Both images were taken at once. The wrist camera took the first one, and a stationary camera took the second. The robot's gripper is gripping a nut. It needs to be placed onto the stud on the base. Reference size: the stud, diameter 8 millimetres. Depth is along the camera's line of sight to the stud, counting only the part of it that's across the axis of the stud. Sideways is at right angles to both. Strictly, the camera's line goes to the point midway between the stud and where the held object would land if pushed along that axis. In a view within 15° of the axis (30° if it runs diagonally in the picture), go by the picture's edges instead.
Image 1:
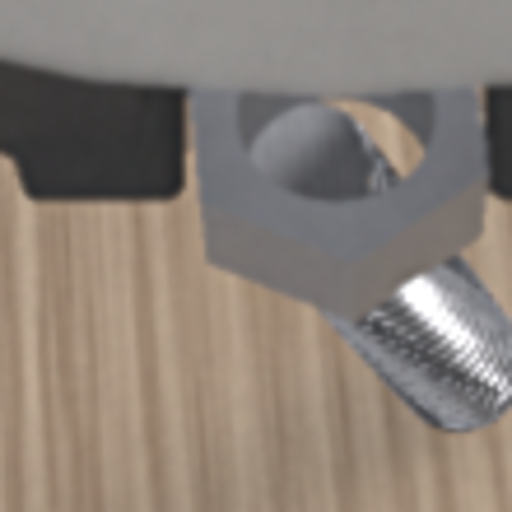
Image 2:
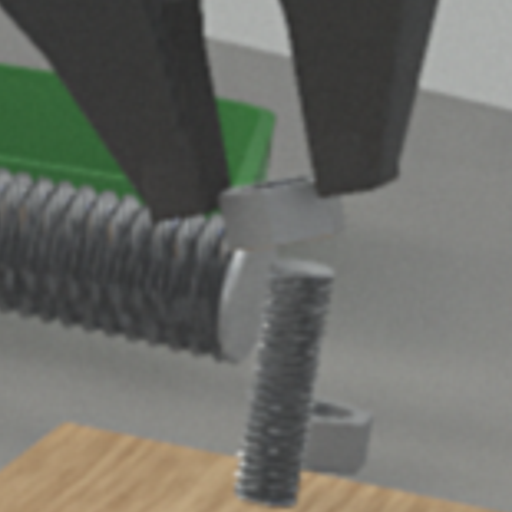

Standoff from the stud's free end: 2.3 mm
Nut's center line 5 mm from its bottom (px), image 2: [280, 198]

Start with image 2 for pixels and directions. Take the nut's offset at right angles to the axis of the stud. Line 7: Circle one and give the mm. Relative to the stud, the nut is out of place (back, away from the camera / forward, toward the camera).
Back, away from the camera, 2.8 mm

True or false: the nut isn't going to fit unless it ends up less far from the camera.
True
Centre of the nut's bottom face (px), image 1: [336, 181]
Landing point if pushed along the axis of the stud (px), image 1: [352, 201]
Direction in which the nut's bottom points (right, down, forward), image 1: [0.01, 0.47, 0.88]
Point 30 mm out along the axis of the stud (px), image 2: [342, 14]

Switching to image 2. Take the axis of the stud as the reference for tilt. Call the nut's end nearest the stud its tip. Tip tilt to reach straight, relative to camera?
5° away from the camera.

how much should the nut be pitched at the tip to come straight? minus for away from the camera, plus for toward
-5°
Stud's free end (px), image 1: [296, 170]
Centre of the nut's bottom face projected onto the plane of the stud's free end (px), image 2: [284, 259]
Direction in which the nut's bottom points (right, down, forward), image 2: [0.18, 0.98, 0.07]
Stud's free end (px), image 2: [302, 266]

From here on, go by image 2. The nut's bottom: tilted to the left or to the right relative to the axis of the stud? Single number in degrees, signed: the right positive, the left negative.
19

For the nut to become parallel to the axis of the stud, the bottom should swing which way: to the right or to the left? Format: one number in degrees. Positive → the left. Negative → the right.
19
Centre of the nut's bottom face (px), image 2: [287, 240]
